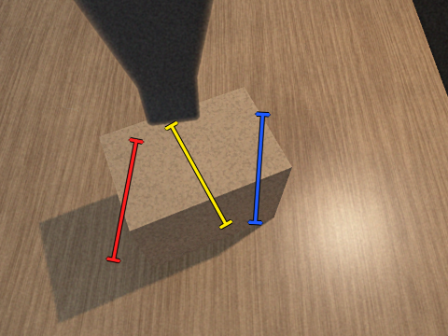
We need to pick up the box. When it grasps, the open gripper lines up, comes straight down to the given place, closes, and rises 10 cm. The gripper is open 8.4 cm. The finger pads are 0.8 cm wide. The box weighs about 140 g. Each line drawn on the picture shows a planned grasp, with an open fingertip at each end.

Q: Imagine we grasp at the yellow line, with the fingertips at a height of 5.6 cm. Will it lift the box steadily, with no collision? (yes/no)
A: yes
